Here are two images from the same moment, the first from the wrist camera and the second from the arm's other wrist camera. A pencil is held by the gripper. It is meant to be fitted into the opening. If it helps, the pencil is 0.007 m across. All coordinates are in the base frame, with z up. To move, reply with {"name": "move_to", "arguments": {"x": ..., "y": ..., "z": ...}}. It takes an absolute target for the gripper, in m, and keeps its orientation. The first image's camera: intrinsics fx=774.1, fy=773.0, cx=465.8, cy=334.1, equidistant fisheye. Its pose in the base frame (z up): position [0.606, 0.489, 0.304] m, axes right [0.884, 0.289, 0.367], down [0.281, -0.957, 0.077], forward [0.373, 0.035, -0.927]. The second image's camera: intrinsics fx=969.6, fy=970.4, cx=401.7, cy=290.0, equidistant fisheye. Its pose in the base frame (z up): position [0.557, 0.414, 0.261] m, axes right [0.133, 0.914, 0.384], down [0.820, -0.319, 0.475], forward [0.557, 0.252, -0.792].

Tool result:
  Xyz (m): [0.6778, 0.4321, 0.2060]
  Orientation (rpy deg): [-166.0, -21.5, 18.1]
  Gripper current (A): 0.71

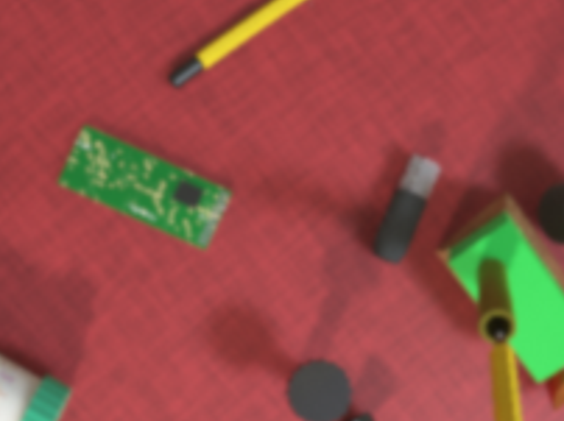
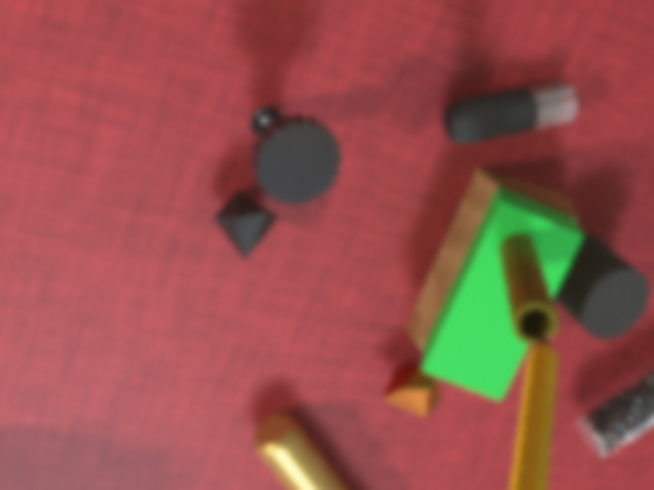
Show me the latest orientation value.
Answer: [-166.0, -21.5, 18.1]

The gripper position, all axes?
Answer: [0.6778, 0.4321, 0.2060]

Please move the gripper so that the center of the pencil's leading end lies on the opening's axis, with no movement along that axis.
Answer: {"name": "move_to", "arguments": {"x": 0.6784, "y": 0.4307, "z": 0.2056}}
